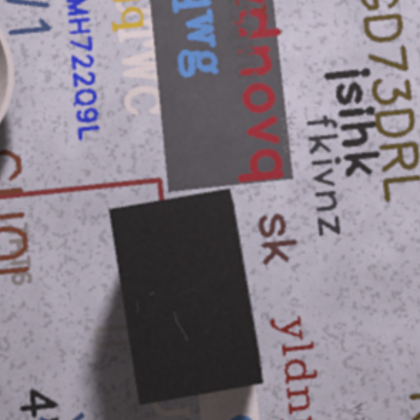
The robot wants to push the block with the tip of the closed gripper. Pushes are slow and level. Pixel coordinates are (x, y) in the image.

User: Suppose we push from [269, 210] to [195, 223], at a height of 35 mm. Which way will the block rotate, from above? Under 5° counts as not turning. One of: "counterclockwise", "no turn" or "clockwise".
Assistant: counterclockwise
